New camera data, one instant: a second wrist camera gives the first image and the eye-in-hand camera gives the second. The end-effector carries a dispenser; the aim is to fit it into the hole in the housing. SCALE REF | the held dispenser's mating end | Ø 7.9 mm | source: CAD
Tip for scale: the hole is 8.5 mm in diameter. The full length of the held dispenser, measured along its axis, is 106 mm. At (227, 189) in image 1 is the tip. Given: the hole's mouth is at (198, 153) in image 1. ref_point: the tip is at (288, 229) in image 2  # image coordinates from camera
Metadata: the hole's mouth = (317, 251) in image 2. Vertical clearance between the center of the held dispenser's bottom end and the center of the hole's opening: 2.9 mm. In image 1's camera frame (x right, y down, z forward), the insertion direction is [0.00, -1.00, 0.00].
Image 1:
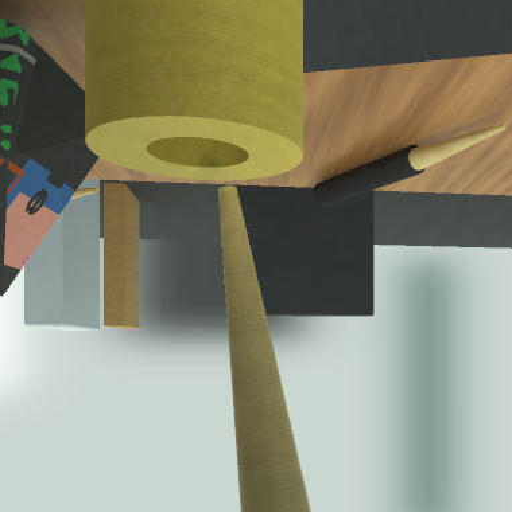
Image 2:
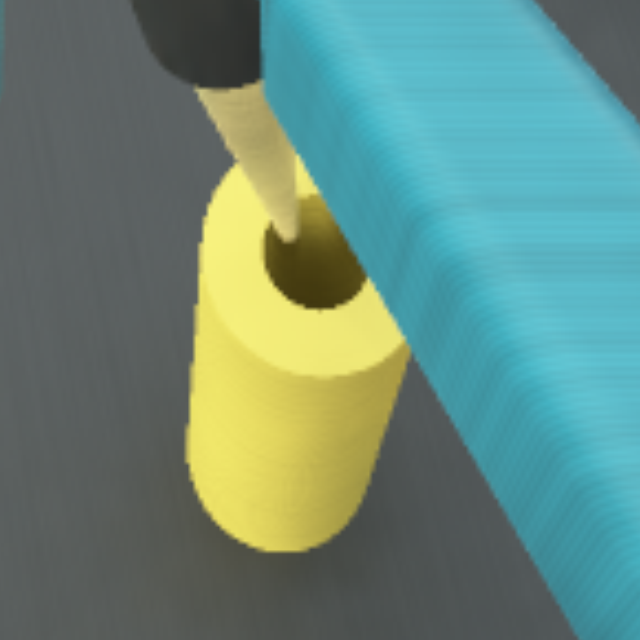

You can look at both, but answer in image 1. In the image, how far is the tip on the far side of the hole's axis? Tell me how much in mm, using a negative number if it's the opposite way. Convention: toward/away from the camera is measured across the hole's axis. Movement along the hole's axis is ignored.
0

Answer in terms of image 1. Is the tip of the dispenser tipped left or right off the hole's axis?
left

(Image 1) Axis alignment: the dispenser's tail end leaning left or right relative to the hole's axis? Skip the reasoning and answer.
right

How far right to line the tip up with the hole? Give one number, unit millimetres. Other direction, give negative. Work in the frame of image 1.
-2

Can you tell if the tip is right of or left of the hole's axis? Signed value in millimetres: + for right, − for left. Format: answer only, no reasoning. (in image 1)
+2

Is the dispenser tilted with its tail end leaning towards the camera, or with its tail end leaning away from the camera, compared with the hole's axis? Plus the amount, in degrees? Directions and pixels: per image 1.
2° towards

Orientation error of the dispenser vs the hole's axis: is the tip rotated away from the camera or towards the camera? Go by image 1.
away
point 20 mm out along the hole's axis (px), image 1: (198, 387)
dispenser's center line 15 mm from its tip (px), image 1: (253, 360)
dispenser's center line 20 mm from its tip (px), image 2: (260, 135)
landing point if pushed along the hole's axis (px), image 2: (286, 242)
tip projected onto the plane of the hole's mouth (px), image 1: (227, 155)
